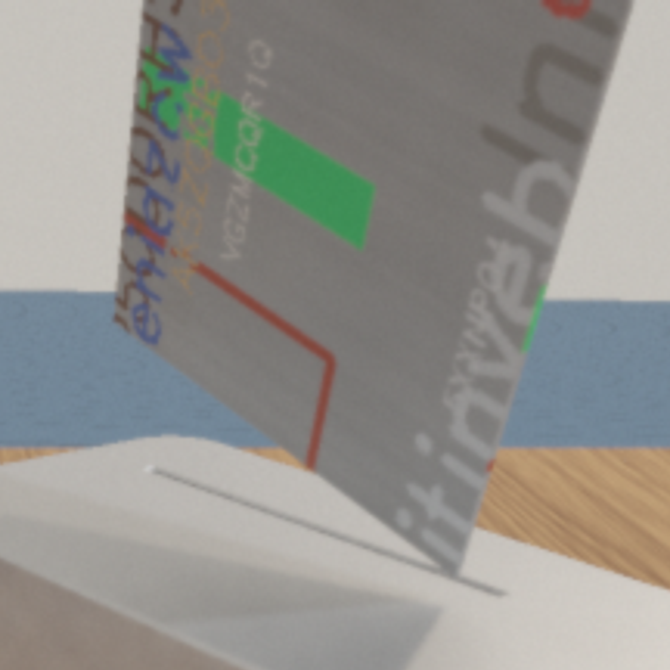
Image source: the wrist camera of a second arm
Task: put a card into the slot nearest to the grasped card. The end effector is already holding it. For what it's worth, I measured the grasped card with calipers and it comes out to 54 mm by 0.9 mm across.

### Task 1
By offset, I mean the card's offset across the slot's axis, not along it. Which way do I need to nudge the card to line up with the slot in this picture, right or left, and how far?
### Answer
Right, 4.6 mm
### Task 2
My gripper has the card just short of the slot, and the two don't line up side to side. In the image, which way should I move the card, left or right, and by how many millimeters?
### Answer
Right, 4.6 mm
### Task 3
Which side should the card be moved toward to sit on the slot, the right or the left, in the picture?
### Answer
right
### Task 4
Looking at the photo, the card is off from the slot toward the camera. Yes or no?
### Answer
Yes
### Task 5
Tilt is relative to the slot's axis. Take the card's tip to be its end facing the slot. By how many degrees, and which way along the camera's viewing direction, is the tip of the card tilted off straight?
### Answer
19° away from the camera
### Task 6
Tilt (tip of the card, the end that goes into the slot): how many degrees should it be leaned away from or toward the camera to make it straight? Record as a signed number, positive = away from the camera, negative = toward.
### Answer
-19°
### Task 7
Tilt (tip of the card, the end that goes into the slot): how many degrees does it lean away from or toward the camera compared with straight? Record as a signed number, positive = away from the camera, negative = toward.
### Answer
19°
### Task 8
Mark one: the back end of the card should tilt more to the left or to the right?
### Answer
left
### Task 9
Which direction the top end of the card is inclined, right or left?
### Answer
It is inclined to the right.
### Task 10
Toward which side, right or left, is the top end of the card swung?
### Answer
right
